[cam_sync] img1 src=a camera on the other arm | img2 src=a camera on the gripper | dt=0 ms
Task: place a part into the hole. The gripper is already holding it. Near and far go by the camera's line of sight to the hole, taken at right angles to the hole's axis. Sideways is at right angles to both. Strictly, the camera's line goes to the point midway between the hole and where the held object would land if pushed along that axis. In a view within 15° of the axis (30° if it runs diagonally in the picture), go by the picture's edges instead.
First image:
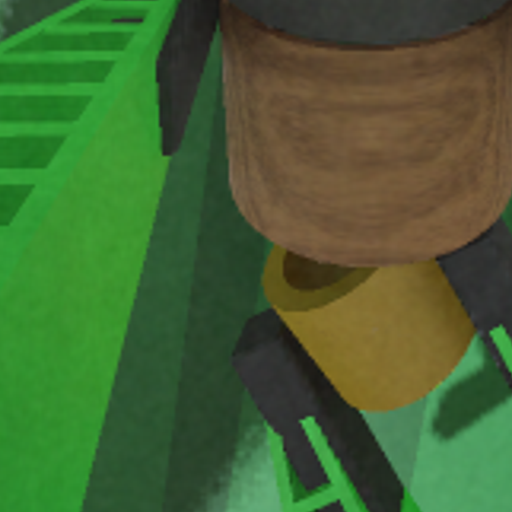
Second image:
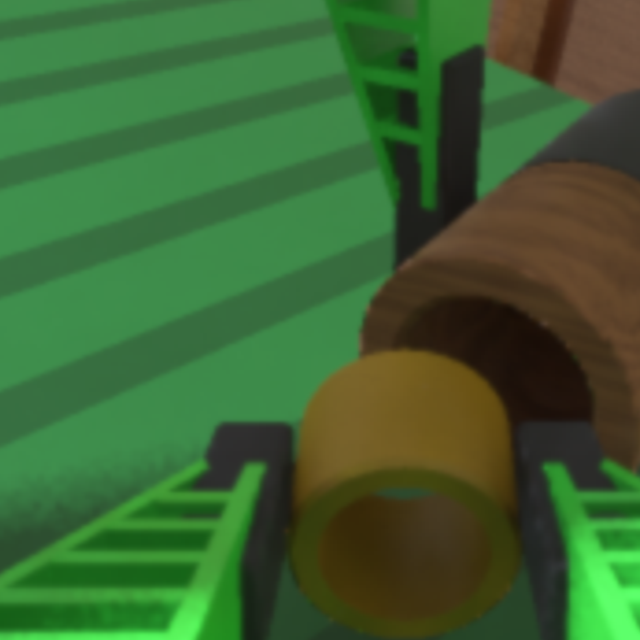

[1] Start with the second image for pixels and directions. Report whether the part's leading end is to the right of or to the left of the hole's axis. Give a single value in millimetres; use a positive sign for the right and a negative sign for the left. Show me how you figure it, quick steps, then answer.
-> Leading end at (404, 438), hole at (490, 398)
Gap along the axis ≈ 11.6 mm
Pushed straight in, it lands at (453, 387)
Its miss has a component of 34.3 px to the left
Scale that way ≈ 8.37 px/mm
Offset = 34.3 / 8.37 = 4.1 mm
=> -4.1

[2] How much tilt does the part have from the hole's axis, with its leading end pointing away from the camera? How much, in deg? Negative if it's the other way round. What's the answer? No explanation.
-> +19

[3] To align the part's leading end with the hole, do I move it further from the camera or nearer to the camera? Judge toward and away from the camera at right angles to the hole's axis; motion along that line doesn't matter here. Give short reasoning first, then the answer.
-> The second image: leading end at (404, 438), hole at (490, 398)
The first image: leading end at (336, 237), hole at (372, 167)
Let g be the gap along the axis, d the offset away from the second image's camera, and s the offset to the right in the second image
s ≈ -4.1 mm
In the second image it looks 10.0 mm out along the axis: 0.68 g + 0.73 d + 0.02 s = 10.0
In the first image it looks 9.1 mm out along the axis: 0.8 g - 0.51 d - 0.32 s = 9.1
Solving: g = 11.6 mm, d = 3.0 mm
=> Nearer

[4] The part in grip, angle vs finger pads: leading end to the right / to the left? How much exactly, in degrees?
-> 0°

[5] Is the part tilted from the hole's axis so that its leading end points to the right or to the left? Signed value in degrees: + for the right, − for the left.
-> -24

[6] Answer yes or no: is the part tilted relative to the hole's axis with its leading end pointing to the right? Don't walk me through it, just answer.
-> No
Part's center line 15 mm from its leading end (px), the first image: (392, 314)
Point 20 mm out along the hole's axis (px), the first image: (373, 287)
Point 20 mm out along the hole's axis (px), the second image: (405, 492)
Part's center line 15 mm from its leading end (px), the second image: (404, 525)
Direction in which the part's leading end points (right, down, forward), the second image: [-0.01, -0.49, 0.87]
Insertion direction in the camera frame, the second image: [0.50, -0.45, 0.74]
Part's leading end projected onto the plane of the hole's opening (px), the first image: (334, 166)
